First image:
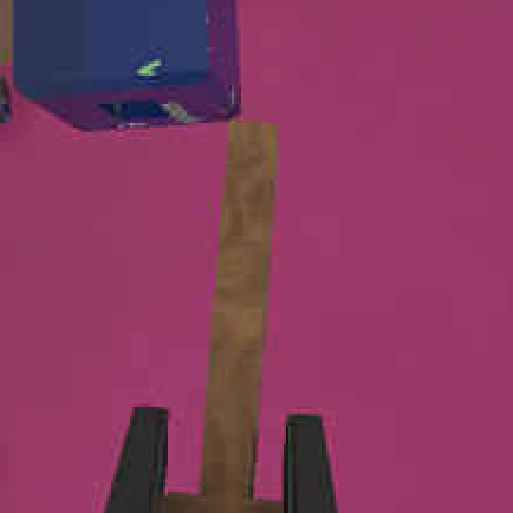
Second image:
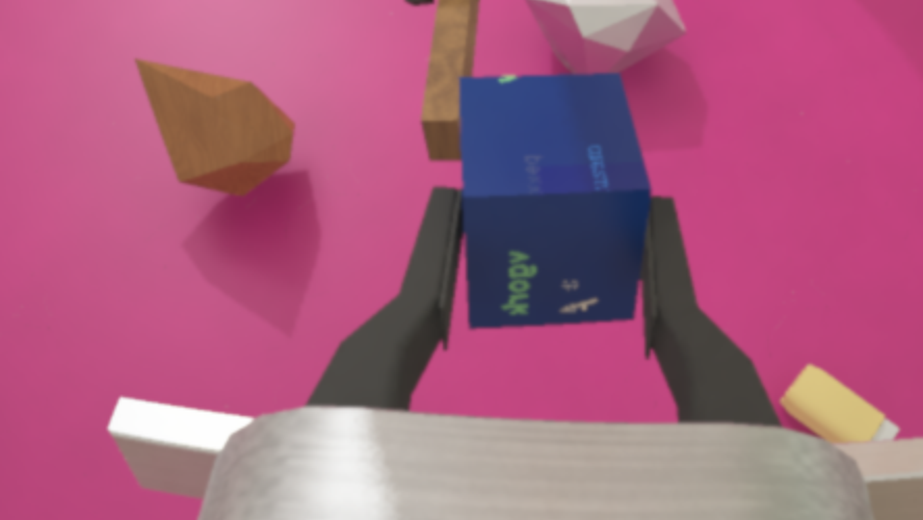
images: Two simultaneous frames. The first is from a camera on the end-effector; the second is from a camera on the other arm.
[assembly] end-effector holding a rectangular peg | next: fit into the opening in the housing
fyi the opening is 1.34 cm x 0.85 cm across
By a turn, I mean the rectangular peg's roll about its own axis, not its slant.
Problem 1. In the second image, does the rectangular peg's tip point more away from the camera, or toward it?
toward
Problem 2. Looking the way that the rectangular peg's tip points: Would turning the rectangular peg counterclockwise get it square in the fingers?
no
